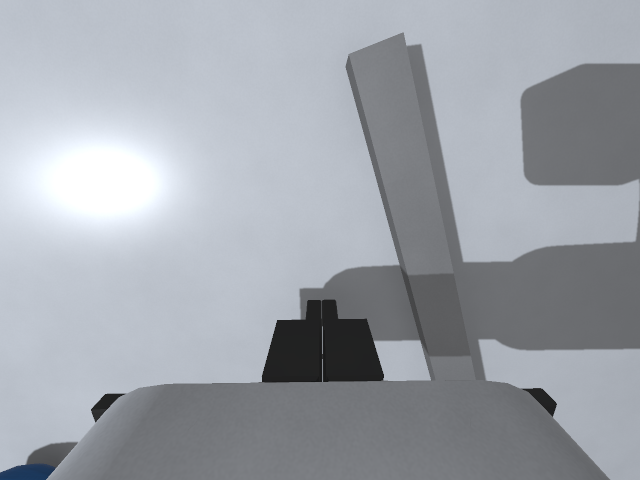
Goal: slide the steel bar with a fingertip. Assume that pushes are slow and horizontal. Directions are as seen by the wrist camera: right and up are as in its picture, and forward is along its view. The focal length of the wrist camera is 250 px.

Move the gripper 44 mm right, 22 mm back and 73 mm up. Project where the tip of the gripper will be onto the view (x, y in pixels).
(421, 165)

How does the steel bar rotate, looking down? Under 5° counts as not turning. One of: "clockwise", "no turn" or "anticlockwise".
clockwise

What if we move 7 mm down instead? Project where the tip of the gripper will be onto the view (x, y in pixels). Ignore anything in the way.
(321, 327)
